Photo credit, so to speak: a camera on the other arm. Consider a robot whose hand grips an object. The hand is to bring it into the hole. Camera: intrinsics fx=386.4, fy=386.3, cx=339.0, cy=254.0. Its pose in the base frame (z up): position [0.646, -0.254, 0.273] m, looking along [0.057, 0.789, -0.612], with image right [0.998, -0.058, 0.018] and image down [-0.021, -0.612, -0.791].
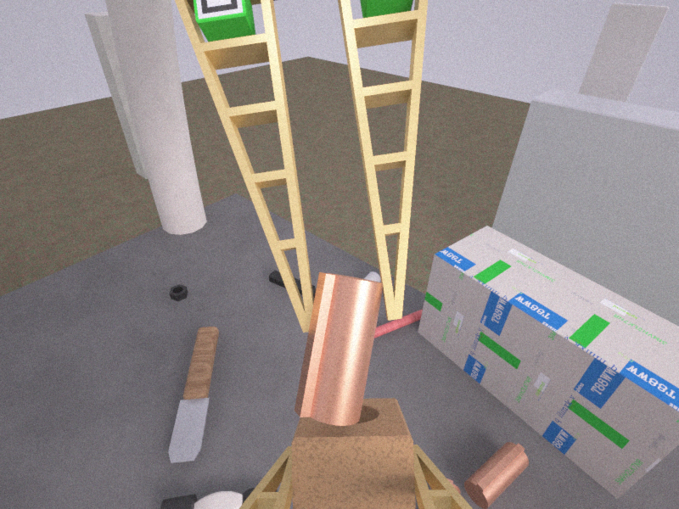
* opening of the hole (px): x=350, y=412
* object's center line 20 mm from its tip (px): x=342, y=353
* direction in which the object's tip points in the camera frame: [-0.18, 0.98, -0.02]
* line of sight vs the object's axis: 69 degrees
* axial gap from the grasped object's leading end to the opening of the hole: 6.8 mm
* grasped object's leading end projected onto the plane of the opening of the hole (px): x=332, y=433
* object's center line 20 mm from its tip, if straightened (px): x=330, y=352
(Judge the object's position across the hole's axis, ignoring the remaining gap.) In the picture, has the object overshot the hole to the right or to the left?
It has overshot to the left.
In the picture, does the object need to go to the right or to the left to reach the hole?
It needs to go to the right.
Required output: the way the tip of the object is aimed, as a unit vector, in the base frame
[-0.20, -0.61, -0.77]
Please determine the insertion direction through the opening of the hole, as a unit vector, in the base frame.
[0.00, -0.65, -0.76]
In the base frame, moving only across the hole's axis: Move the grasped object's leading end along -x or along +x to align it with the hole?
+x
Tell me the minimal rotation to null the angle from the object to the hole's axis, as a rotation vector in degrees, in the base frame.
[-2, -9, 8]
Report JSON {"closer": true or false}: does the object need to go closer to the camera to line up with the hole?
{"closer": false}
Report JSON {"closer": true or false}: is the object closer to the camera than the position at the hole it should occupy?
{"closer": true}
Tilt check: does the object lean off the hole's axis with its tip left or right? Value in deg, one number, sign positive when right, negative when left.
-12
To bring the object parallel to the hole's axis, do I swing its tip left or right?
right
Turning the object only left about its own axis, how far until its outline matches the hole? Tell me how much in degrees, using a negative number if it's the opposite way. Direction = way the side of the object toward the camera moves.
+30
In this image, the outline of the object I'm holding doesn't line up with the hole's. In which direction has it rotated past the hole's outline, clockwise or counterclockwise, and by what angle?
Counterclockwise, 30°.
